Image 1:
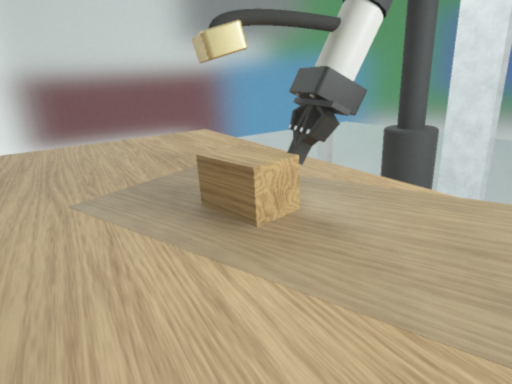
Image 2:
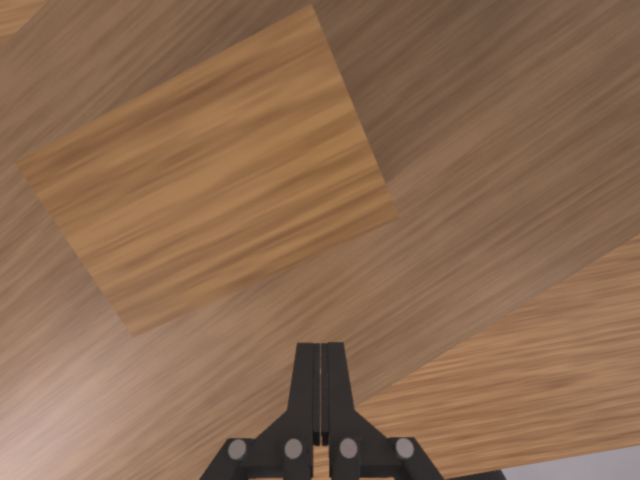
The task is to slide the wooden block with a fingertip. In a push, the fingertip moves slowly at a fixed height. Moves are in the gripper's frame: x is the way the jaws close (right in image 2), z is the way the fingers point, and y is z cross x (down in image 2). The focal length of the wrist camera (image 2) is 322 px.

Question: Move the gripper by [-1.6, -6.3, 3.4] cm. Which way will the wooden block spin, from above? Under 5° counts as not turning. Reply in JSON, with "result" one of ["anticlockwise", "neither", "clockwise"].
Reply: {"result": "anticlockwise"}
